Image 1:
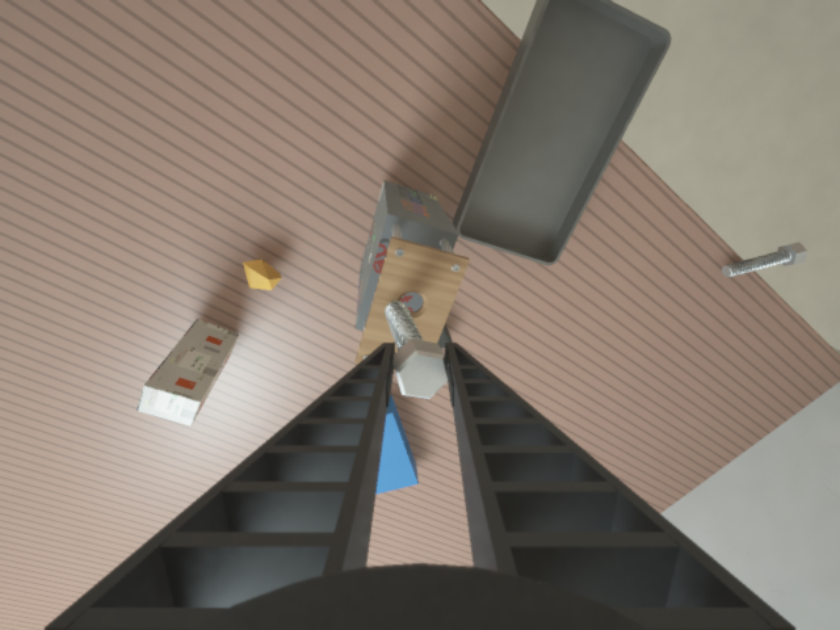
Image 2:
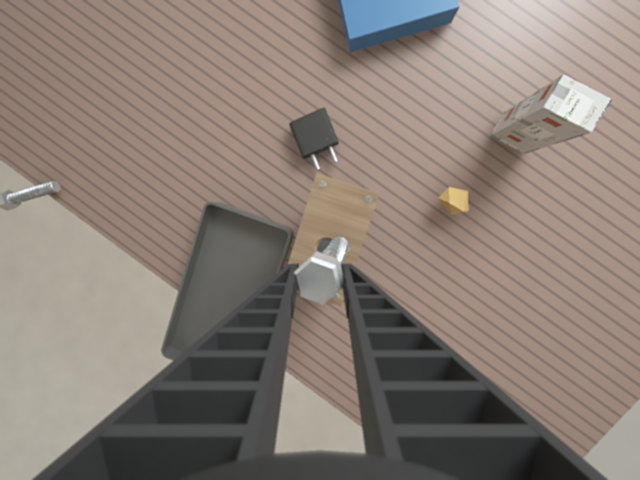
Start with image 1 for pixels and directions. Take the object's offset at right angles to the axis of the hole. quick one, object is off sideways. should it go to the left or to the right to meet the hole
to the right

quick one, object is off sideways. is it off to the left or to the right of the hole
to the left

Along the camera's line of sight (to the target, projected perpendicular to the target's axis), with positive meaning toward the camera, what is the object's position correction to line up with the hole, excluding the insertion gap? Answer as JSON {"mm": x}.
{"mm": 1.9}

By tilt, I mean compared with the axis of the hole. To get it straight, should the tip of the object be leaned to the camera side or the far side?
Lean it 6° to the camera side.

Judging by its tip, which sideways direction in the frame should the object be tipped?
Right
